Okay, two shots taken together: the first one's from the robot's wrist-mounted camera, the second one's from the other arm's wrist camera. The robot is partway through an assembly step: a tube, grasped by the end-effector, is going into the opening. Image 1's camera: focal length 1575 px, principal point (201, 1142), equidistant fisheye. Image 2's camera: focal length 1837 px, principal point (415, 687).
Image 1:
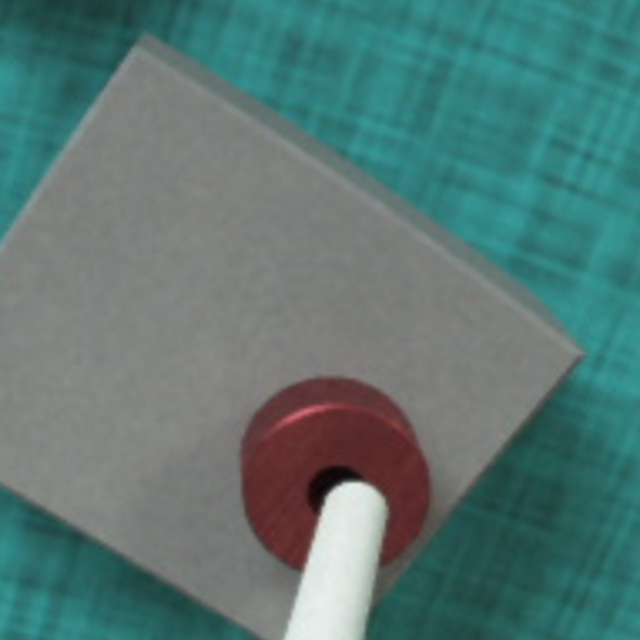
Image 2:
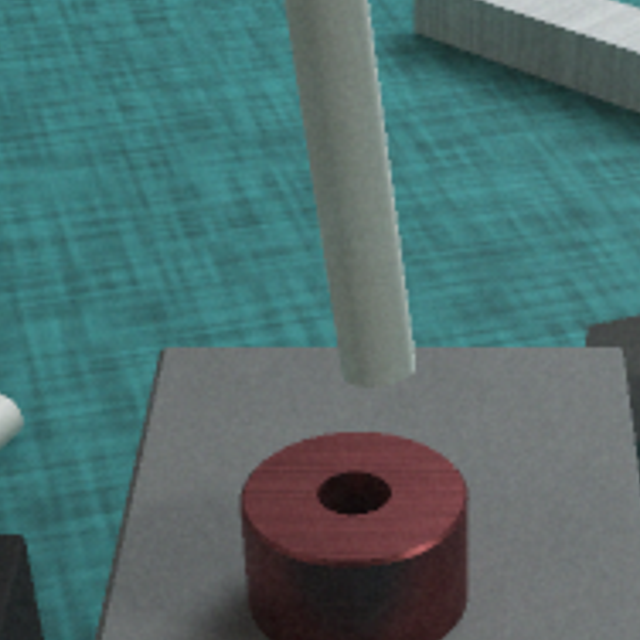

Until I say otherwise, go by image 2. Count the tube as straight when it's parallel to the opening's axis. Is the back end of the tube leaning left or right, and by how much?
Left, 6°

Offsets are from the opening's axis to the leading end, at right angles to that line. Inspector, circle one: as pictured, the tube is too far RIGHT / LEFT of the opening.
Right

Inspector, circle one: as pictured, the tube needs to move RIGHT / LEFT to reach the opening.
Left

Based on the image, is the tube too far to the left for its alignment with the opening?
No

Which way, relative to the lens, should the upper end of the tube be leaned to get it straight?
Toward the lens

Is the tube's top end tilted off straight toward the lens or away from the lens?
Away from the lens, 8 degrees.
